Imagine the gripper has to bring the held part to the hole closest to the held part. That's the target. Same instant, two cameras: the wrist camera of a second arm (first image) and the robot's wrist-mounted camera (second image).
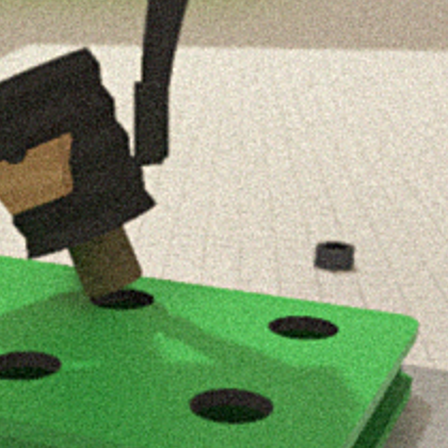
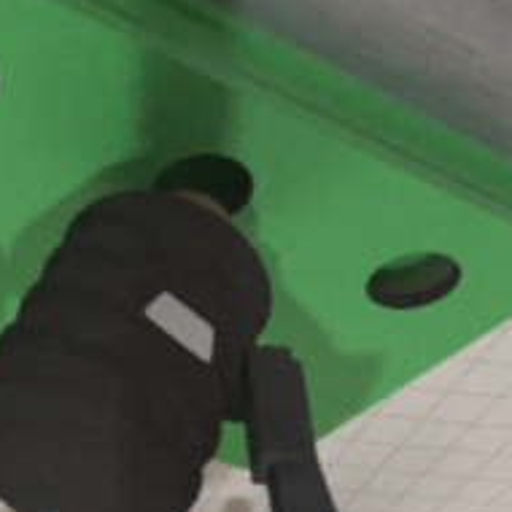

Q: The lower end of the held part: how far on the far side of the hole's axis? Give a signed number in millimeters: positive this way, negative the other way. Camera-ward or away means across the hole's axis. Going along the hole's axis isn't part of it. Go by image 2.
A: +3.1
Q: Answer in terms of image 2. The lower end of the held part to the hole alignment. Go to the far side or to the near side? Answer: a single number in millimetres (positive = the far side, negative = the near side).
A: -3.1
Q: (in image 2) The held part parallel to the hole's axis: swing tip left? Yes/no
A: Yes
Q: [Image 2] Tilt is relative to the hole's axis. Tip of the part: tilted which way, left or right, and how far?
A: 20° to the right
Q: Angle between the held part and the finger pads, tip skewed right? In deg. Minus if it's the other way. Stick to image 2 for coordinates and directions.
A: +22
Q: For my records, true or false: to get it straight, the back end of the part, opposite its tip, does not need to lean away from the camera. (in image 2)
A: False
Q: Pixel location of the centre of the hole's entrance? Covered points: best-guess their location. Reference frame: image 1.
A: (122, 299)
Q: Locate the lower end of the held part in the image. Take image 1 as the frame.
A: (115, 285)
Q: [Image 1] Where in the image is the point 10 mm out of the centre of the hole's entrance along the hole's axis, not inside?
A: (122, 260)
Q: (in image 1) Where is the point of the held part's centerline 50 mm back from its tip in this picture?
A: (33, 91)
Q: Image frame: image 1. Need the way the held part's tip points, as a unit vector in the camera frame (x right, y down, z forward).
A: [0.38, 0.89, 0.25]
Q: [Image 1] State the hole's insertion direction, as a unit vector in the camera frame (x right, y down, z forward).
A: [-0.01, 0.92, 0.38]
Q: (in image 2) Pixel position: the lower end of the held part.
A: (190, 226)
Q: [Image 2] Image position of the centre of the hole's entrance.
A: (202, 190)
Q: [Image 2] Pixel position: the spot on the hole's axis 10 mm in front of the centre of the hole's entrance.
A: (207, 237)
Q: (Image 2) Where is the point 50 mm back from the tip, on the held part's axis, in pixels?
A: (79, 446)
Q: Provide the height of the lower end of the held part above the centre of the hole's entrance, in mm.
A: 4.8 mm
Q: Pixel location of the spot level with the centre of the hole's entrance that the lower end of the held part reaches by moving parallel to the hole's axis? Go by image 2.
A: (189, 205)
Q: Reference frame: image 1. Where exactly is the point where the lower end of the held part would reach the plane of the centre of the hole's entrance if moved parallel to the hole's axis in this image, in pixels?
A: (115, 303)
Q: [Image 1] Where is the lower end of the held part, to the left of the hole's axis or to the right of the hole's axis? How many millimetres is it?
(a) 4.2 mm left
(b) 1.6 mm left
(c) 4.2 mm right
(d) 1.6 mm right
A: b
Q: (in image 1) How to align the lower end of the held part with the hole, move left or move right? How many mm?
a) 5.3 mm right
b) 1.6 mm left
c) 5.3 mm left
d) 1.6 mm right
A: d
